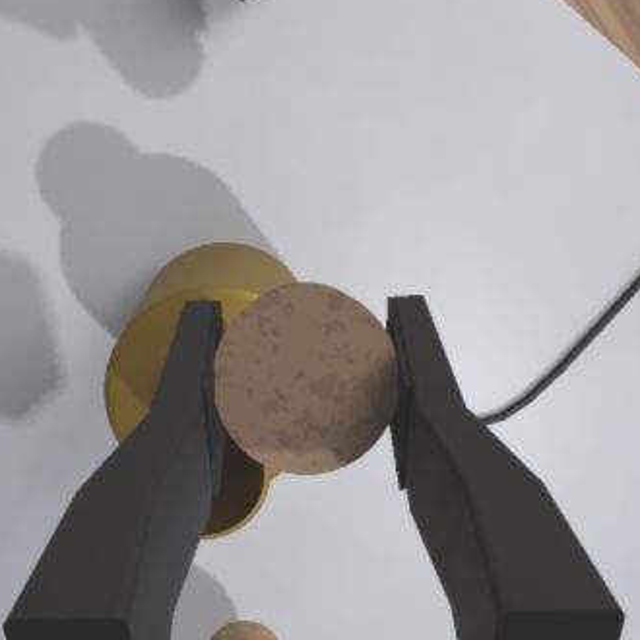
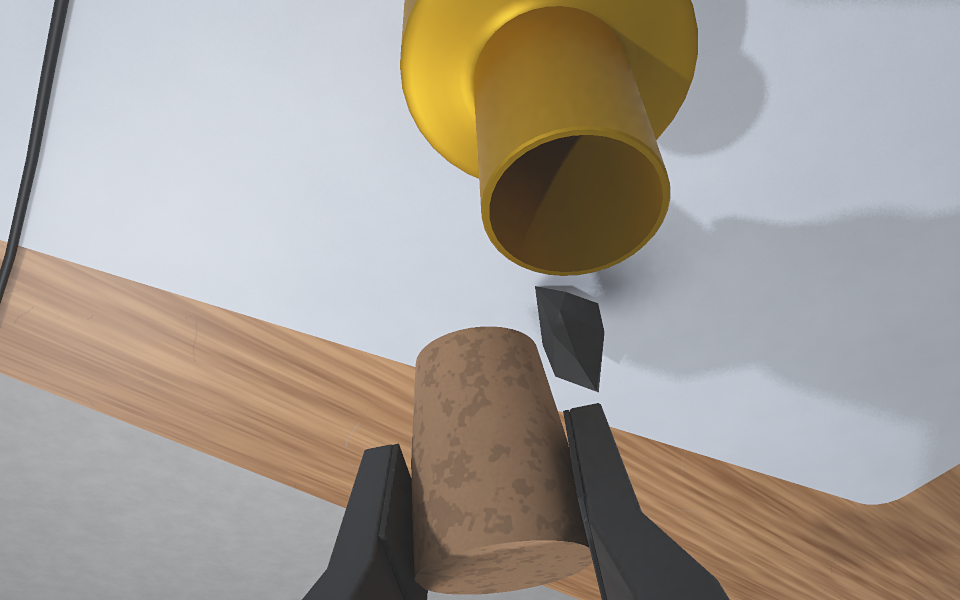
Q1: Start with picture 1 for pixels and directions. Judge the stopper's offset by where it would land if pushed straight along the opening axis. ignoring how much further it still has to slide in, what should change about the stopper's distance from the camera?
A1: make it farther

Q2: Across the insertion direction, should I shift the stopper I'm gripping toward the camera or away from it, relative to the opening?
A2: I should shift it away from the camera.

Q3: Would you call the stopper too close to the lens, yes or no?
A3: Yes

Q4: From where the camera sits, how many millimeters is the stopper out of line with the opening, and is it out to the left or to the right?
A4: 22.1 mm, to the right

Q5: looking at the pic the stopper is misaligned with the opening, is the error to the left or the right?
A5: to the right

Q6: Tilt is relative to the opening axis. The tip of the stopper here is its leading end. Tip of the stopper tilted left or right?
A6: Right

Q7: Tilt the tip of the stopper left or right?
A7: Left

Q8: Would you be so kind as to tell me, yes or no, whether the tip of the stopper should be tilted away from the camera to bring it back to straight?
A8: No
